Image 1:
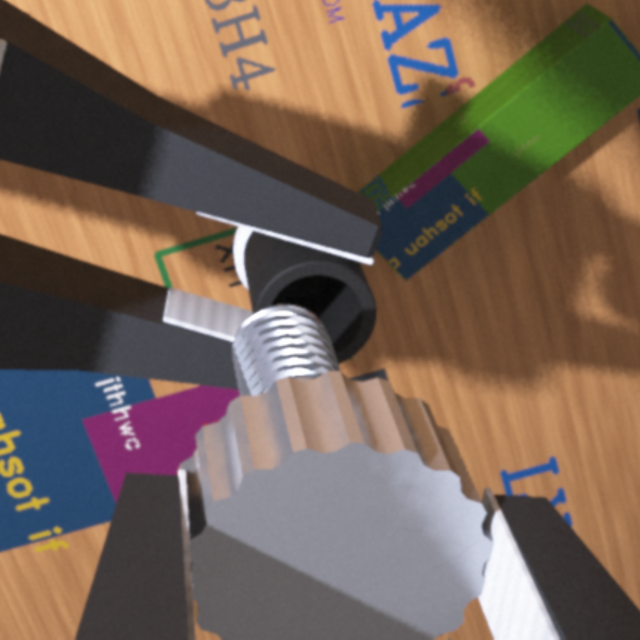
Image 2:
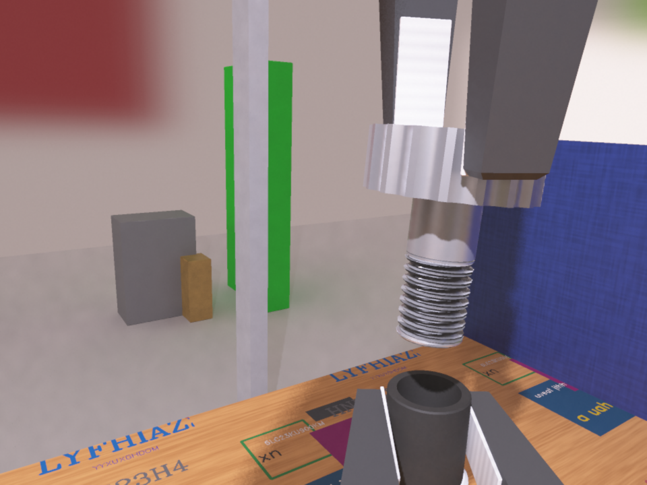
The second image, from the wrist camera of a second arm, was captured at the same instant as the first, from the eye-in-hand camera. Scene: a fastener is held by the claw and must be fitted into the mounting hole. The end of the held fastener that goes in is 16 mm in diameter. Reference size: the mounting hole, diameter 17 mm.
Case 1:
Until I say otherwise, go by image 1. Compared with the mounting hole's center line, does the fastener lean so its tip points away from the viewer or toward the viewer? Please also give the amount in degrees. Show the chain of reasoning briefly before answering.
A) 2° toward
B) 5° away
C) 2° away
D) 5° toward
Tip at (280, 344)
30 mm back along its center line: (313, 472)
If it were straight, that would be at (305, 457)
The difference has a component of 16.2 px away from the viewer
At about 6.2 px/mm, that's 16.2 / 6.2 = 2.6 mm
Its rear end leans asin(2.6 / 30) = 5° that way, so its tip points toward the viewer
Answer: D
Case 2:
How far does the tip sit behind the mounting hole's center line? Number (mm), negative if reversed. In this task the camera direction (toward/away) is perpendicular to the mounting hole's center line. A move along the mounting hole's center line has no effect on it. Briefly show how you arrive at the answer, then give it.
Image 1: tip at (280, 344), mounting hole at (315, 317)
Image 2: tip at (428, 336), mounting hole at (428, 389)
Let g be the gap along the axis, d the offset away from image 1's camera, and s the offset to the right in image 1
s ≈ -7.0 mm
In image 1 it looks 2.6 mm out along the axis: 0.5 g + 0.86 d + 0.03 s = 2.6
In image 2 it looks 12.1 mm out along the axis: 0.87 g + 0.34 d + 0.35 s = 12.1
Solving: g = 20.0 mm, d = -8.4 mm
Answer: -8.4
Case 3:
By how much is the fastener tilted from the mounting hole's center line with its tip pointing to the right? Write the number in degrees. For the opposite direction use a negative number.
-1
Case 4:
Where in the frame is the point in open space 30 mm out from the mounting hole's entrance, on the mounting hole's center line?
(344, 412)
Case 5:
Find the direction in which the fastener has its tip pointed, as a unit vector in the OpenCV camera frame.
[-0.04, -0.39, 0.92]
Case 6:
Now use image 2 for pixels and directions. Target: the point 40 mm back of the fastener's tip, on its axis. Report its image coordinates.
(452, 165)
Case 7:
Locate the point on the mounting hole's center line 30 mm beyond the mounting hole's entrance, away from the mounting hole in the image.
(438, 282)
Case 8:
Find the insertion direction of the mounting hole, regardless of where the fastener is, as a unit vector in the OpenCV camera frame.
[-0.03, 0.97, 0.25]
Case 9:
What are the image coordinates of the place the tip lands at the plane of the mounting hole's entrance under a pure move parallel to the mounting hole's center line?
(422, 411)
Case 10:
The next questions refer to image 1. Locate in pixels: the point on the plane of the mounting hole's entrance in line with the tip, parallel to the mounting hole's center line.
(266, 286)
